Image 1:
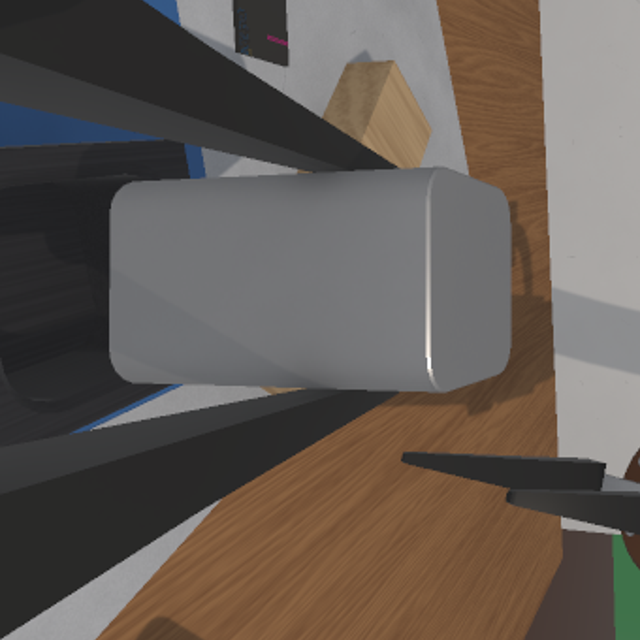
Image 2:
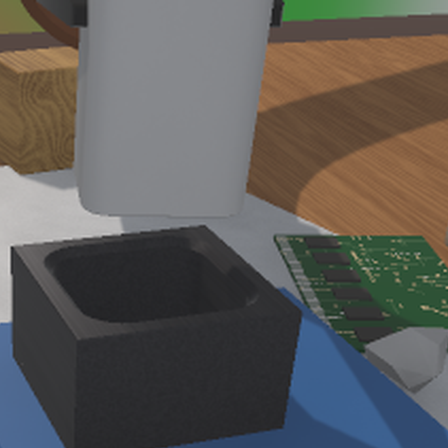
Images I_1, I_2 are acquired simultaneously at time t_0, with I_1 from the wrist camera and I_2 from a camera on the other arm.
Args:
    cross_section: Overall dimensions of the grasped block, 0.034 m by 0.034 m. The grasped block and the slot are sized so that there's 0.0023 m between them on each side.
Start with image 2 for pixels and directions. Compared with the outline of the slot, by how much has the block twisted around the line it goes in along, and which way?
Clockwise, 14°.
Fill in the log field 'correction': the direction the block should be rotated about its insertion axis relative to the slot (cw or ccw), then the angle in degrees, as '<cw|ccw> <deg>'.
ccw 14
